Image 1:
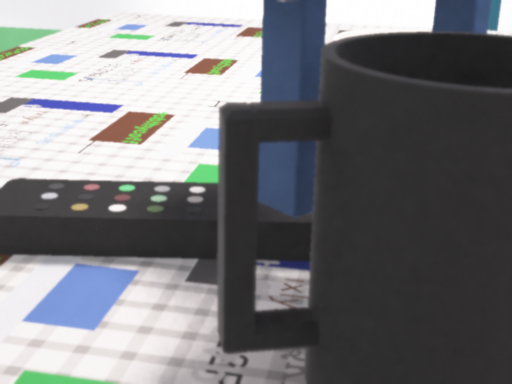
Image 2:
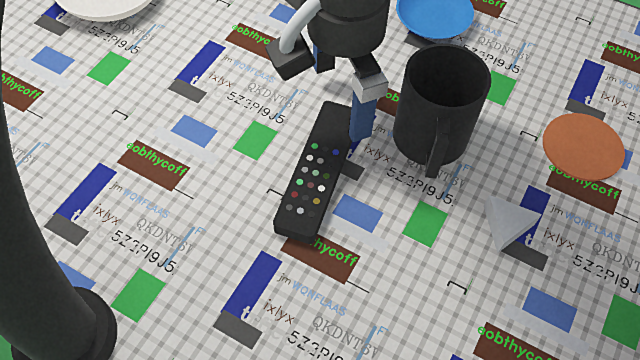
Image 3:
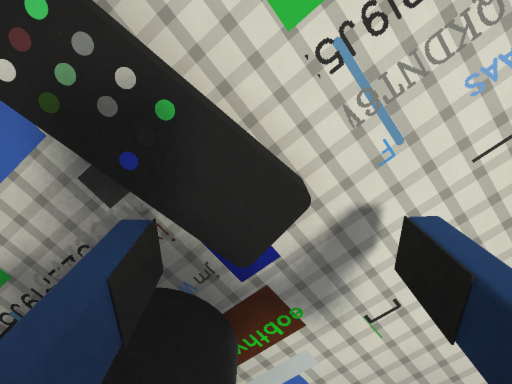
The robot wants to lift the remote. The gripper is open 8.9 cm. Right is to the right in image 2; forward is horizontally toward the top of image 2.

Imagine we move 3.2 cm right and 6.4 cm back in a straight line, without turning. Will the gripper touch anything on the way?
No
